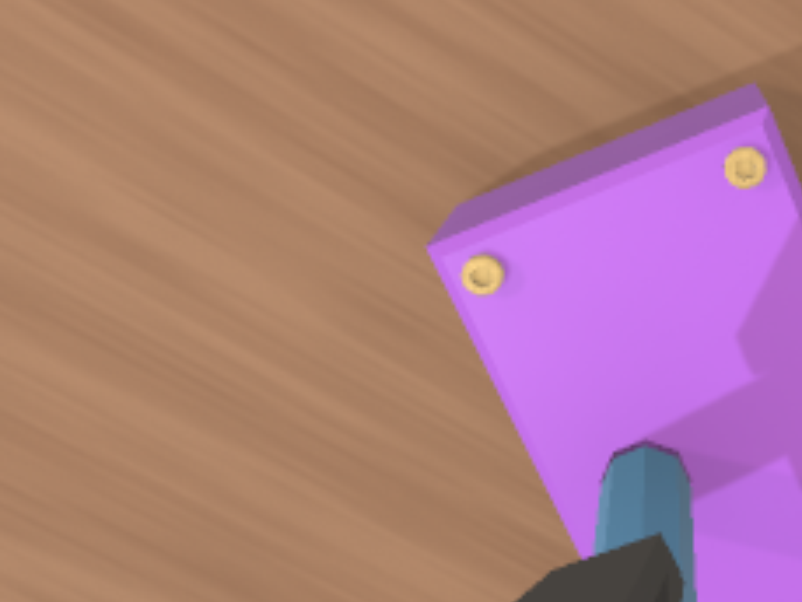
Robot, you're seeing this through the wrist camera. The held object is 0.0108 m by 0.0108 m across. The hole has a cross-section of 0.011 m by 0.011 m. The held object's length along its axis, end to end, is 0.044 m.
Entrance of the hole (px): (645,481)
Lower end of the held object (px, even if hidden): (645,485)
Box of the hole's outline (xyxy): [602, 441, 689, 520]
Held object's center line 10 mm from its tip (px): (644,524)
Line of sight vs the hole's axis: 28 deg
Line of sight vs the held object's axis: 28 deg
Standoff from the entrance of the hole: 1.0 mm
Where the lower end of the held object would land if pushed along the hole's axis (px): (646,481)
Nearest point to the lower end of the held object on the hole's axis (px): (645,485)
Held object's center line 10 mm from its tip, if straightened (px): (644,524)
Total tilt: 0 deg
